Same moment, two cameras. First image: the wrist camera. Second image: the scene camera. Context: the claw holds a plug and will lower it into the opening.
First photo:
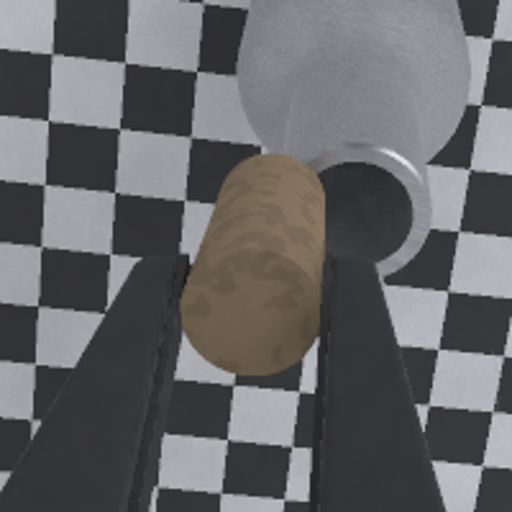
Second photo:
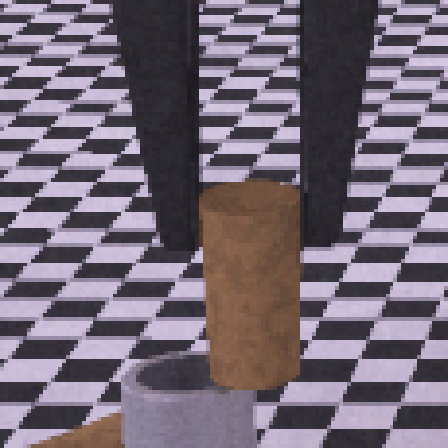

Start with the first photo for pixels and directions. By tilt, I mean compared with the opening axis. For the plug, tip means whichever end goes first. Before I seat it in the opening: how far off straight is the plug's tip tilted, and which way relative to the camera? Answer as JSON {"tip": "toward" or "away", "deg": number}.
{"tip": "away", "deg": 3}
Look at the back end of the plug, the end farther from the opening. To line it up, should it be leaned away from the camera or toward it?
Away
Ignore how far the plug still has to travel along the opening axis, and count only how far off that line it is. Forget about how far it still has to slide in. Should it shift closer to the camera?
No
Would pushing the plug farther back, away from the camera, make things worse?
No
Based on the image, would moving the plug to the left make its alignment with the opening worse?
Yes
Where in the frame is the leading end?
(272, 202)
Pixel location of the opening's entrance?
(354, 215)
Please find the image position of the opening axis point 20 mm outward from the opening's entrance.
(355, 312)
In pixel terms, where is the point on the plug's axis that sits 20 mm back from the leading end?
(255, 288)
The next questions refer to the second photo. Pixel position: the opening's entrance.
(186, 373)
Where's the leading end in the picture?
(255, 371)
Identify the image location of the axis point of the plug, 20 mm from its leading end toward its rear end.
(251, 231)
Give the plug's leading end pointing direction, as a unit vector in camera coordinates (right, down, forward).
[-0.04, 0.96, 0.29]
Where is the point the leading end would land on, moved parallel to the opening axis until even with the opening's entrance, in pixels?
(255, 375)
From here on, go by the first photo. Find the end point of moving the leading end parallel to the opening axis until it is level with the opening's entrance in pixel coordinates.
(272, 200)
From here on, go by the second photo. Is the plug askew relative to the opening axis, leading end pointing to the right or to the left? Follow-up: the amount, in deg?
left, 1 deg
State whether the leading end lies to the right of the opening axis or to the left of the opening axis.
right
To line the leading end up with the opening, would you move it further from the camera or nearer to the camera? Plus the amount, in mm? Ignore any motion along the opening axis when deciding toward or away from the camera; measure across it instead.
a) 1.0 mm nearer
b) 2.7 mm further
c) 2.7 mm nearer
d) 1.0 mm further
b
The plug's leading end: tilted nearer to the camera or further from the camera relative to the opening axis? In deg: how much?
further, 3 deg
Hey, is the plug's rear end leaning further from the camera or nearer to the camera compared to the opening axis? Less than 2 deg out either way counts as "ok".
nearer
